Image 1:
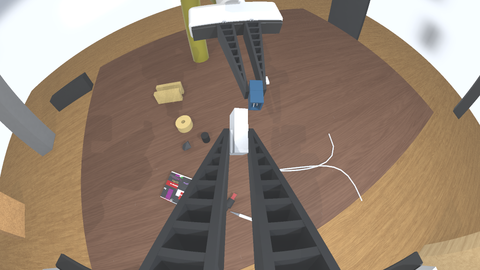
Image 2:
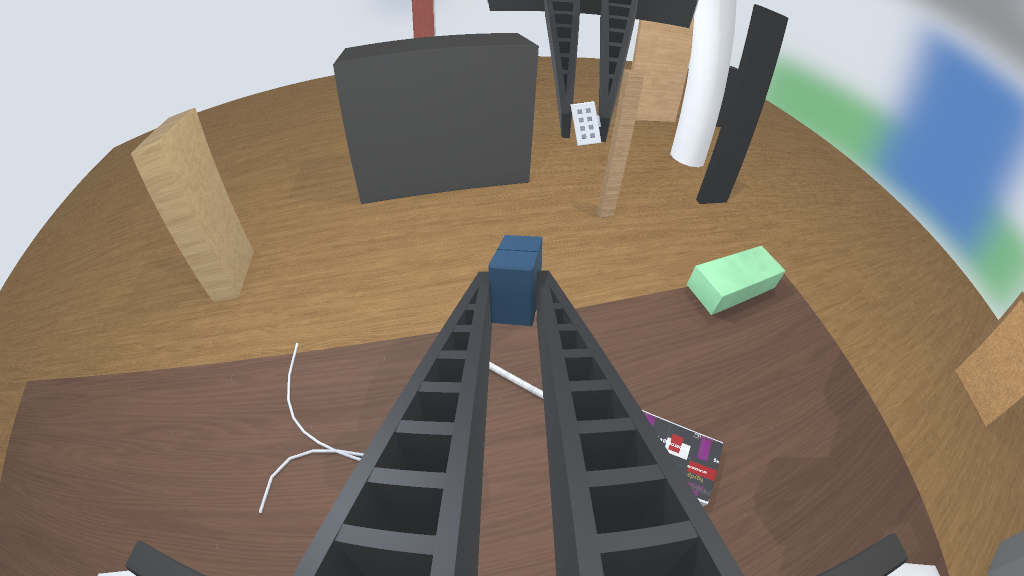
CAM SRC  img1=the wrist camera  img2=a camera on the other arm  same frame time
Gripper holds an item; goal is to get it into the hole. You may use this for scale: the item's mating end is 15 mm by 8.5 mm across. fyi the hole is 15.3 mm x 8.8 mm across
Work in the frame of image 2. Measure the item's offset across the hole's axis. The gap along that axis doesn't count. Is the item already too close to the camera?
Yes

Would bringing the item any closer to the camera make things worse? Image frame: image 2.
Yes

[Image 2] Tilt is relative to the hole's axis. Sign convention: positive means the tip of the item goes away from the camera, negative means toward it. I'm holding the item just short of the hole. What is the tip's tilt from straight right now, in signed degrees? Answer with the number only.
-2

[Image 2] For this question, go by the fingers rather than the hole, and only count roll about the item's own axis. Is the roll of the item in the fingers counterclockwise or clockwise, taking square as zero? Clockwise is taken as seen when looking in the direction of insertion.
Clockwise

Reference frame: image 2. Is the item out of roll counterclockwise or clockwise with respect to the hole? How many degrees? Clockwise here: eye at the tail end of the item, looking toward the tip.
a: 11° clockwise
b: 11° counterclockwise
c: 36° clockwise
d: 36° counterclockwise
a

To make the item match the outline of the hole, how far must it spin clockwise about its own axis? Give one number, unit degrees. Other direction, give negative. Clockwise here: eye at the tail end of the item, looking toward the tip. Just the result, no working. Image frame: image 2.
-11
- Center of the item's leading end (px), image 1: (238, 112)
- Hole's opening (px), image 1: (255, 106)
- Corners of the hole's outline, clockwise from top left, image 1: (252, 103), (261, 103), (259, 109), (250, 109)
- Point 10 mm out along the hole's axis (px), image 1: (256, 116)
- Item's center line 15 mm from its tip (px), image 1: (238, 134)
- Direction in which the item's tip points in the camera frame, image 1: [-0.01, -0.98, 0.22]
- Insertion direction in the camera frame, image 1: [-0.01, -0.97, 0.26]
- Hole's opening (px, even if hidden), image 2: (523, 262)
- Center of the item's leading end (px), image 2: (586, 123)
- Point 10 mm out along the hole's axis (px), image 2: (527, 250)
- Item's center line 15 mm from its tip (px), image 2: (585, 122)
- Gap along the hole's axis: 23 mm
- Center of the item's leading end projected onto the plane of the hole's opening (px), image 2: (587, 128)
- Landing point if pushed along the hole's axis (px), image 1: (238, 81)
